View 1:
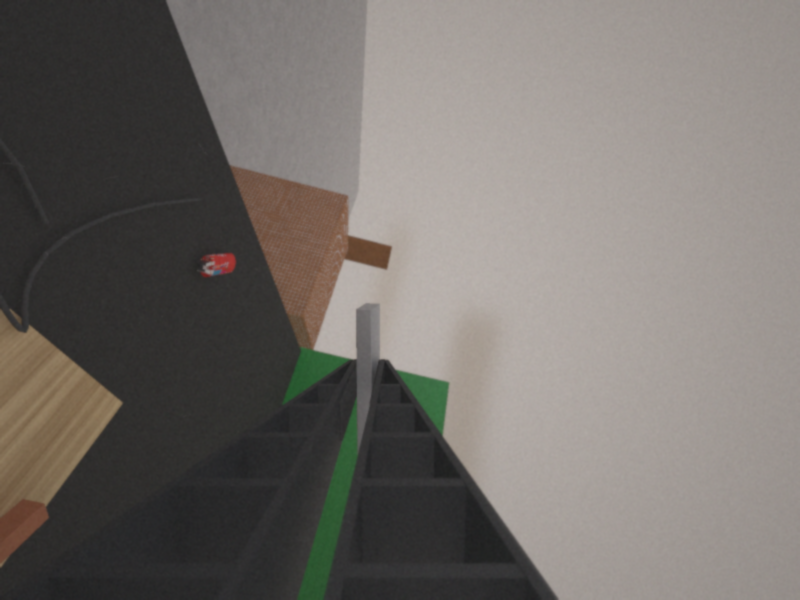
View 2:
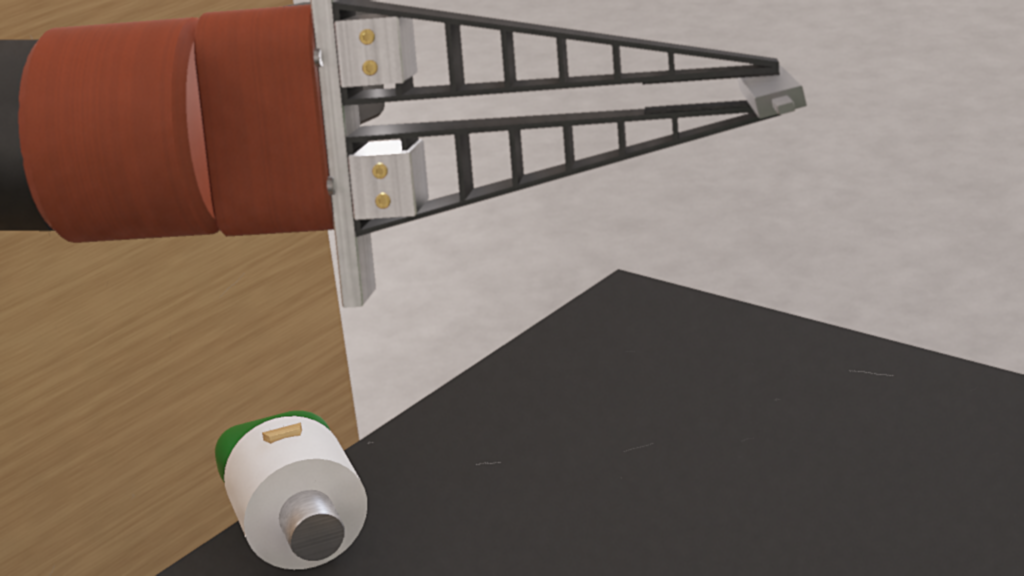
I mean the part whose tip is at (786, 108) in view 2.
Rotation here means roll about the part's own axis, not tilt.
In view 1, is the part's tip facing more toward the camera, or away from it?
away
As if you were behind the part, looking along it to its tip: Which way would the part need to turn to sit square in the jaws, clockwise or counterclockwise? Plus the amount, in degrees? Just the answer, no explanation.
counterclockwise, 11°
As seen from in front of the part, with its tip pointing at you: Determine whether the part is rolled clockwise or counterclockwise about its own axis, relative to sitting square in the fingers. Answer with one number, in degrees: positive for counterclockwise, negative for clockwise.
11
